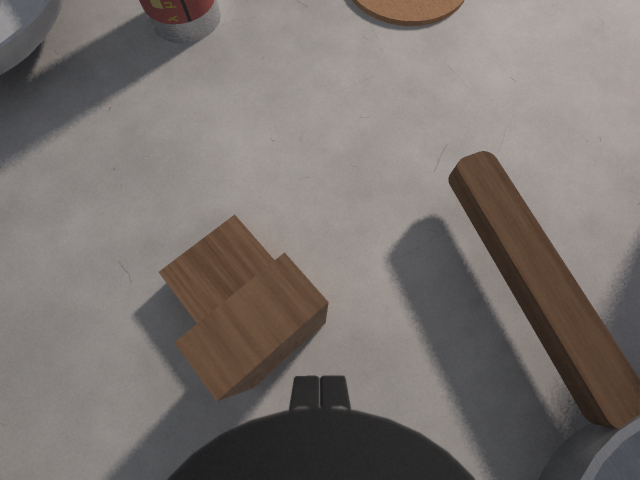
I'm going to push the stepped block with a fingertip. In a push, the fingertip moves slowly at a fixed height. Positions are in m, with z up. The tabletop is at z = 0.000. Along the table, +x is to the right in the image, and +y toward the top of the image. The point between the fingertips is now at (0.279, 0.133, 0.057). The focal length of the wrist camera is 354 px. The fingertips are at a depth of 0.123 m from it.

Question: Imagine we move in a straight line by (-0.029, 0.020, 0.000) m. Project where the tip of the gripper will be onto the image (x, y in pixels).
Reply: (240, 342)

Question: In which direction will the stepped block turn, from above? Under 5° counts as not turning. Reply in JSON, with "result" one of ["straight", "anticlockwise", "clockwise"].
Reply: {"result": "clockwise"}
